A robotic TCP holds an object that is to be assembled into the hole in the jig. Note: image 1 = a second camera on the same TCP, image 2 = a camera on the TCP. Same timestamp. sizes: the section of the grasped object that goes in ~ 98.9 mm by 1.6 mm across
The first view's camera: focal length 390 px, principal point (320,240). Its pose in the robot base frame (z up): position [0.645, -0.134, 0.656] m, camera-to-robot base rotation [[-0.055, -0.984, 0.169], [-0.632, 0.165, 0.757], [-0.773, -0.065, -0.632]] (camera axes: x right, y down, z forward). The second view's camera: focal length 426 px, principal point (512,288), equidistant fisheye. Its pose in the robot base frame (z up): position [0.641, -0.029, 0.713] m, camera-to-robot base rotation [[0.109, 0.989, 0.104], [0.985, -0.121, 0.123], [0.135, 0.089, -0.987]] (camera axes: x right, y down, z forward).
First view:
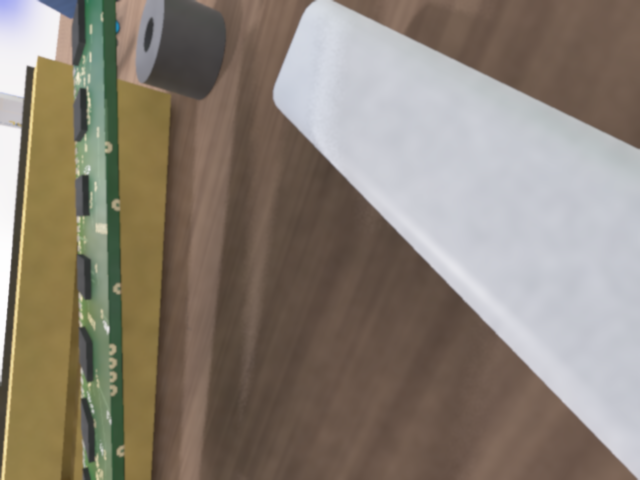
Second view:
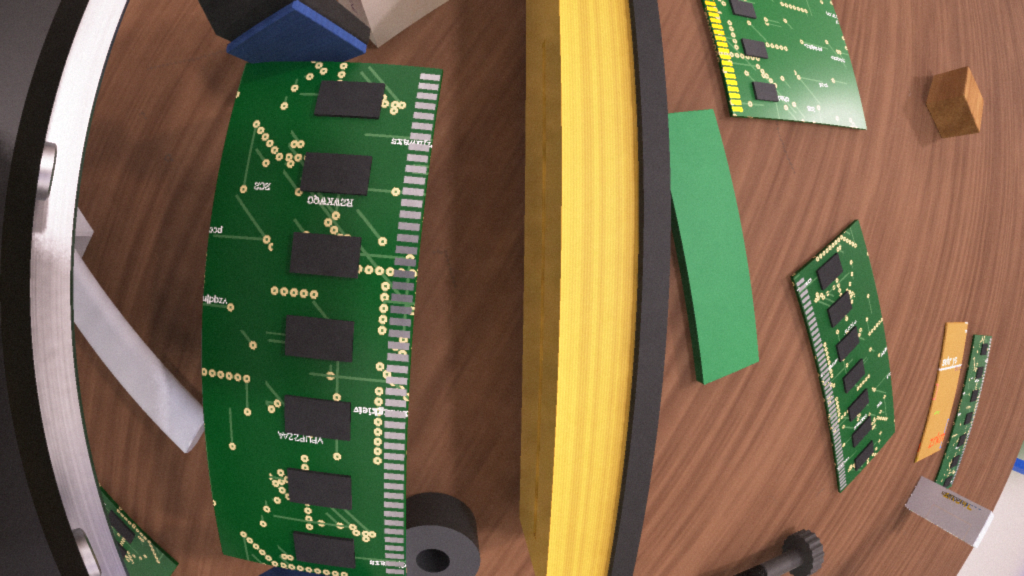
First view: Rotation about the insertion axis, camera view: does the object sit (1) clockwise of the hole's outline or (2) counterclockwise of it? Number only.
2

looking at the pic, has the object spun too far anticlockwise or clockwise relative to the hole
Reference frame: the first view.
anticlockwise

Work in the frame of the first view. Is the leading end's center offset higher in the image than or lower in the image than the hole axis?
higher

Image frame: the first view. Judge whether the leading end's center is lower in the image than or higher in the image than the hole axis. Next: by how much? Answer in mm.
5.8 mm higher

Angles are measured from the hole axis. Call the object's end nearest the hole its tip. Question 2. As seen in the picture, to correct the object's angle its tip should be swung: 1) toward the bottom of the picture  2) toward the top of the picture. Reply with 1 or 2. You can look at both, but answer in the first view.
1

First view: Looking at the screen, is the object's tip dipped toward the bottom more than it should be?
No

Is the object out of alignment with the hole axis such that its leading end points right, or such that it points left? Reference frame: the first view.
right

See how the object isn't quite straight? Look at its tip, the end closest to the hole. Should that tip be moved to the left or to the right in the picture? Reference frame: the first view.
Left

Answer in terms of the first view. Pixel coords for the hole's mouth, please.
(80,289)

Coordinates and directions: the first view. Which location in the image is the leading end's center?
(82,268)

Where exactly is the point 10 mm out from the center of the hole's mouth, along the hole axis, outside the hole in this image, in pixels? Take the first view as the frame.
(86,292)

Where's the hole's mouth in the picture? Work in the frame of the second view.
(542,306)

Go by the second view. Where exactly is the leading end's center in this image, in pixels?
(412,342)

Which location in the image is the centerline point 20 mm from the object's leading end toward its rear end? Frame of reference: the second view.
(299,331)

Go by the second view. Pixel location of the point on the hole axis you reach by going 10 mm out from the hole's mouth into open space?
(486,306)

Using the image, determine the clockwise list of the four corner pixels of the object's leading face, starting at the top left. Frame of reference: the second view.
(441,81), (406,573), (406,568), (441,84)

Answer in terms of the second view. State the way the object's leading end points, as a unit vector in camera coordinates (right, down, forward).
[0.98, 0.09, 0.18]

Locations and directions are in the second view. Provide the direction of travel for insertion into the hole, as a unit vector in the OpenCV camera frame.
[0.99, 0.00, 0.14]

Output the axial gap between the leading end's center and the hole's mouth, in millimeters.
22.9

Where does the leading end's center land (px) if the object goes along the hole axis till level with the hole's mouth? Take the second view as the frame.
(545,341)

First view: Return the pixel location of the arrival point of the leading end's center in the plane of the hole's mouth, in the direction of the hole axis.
(68,267)

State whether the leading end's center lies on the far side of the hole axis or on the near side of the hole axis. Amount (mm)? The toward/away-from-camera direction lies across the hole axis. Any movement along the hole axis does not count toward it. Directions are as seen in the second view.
2.0 mm to the near side
